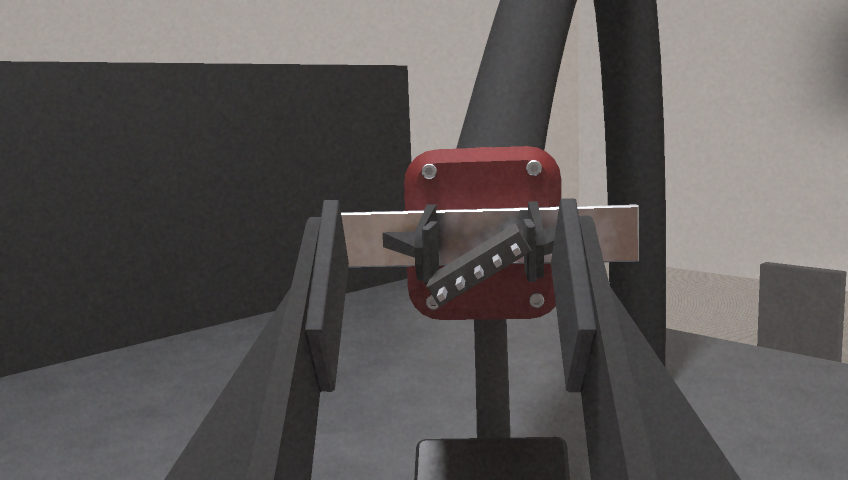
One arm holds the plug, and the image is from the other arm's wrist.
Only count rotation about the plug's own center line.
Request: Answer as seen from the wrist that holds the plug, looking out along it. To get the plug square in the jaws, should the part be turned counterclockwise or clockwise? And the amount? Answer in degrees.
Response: 30° counterclockwise
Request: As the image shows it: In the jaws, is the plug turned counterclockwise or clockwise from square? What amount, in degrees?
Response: 30° counterclockwise
